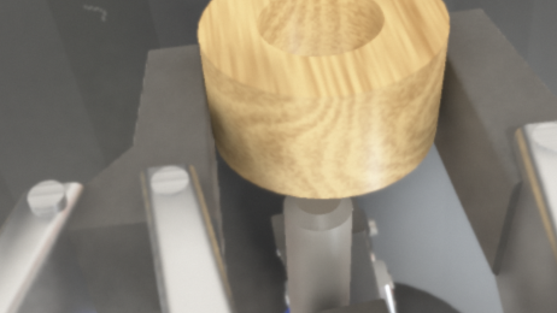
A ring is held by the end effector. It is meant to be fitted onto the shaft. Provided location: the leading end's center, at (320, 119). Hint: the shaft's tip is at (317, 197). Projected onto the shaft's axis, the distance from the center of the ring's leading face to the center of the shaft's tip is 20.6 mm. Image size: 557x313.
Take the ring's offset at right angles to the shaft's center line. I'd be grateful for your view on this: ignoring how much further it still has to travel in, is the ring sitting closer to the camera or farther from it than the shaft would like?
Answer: closer

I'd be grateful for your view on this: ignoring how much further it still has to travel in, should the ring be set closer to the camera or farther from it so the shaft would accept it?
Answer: farther
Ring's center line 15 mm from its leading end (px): (319, 41)
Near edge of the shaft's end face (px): (317, 214)
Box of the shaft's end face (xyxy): [294, 181, 341, 214]
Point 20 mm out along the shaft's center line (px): (316, 112)
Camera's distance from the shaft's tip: 13.2 cm
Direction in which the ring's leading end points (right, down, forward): [0.14, 0.75, 0.65]
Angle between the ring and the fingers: 90°
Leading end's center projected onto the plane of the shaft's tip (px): (321, 207)
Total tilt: 0°
